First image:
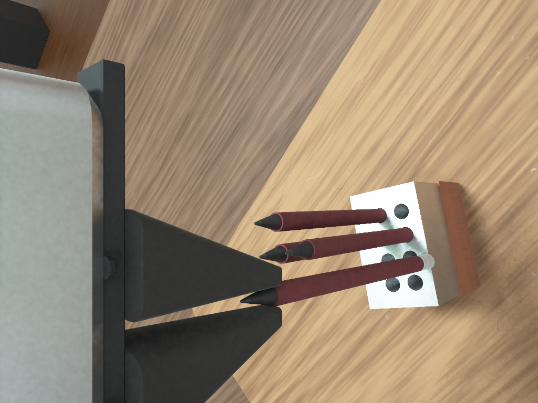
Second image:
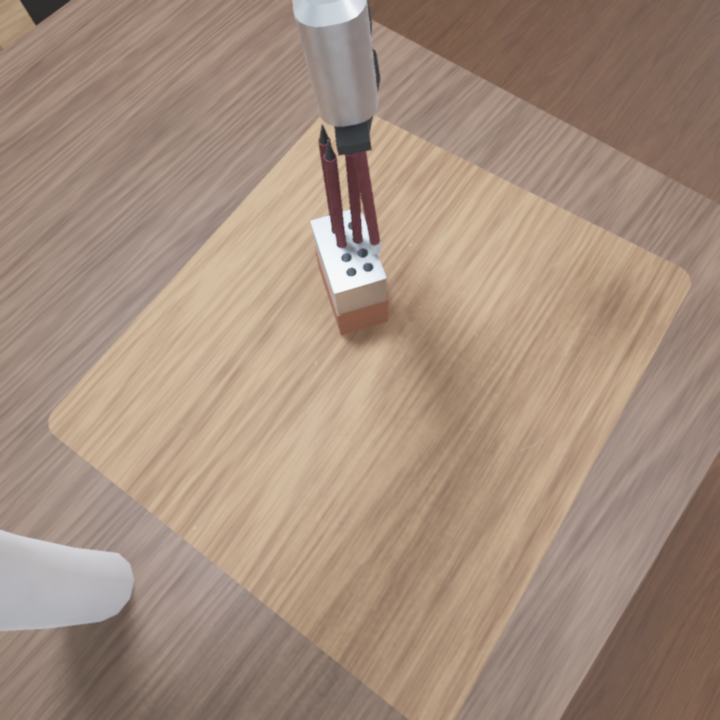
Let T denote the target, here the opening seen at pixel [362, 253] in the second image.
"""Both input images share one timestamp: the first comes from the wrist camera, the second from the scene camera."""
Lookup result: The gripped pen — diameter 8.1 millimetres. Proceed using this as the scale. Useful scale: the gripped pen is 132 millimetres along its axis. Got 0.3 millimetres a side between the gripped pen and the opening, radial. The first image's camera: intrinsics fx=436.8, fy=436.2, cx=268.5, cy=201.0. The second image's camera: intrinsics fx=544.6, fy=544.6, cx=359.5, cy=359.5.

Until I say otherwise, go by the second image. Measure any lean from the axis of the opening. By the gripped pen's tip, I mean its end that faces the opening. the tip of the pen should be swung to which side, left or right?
left

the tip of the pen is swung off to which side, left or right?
right

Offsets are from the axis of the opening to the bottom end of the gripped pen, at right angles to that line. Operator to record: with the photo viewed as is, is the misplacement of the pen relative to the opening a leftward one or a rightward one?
Rightward
